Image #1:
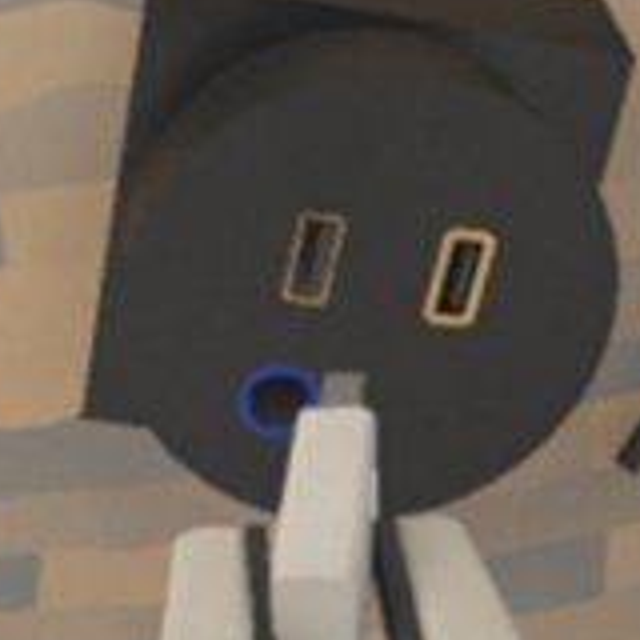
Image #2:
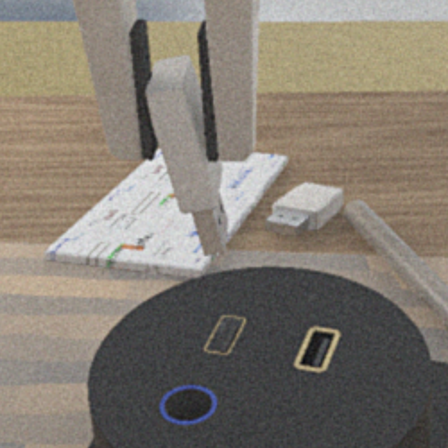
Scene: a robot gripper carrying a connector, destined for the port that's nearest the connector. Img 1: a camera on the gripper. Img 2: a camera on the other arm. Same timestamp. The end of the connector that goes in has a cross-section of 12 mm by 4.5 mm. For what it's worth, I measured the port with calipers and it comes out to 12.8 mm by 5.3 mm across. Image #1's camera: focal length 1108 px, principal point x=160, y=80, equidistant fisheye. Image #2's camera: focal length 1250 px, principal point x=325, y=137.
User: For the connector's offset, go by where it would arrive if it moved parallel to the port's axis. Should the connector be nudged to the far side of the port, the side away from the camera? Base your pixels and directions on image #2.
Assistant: Yes

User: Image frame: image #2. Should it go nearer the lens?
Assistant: No

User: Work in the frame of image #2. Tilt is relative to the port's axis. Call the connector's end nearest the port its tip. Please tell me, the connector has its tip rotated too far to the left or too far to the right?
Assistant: Too far to the right.

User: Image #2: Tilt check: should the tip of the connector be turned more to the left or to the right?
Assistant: left

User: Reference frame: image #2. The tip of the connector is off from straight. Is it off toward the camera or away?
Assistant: toward

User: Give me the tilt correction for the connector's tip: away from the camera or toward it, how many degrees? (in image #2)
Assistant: Away from the camera, 4°

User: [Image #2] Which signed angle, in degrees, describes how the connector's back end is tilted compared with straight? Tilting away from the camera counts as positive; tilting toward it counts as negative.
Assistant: +4°

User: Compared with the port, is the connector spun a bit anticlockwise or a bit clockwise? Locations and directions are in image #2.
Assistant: anticlockwise

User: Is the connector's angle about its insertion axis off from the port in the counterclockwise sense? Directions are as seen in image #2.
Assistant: Yes.
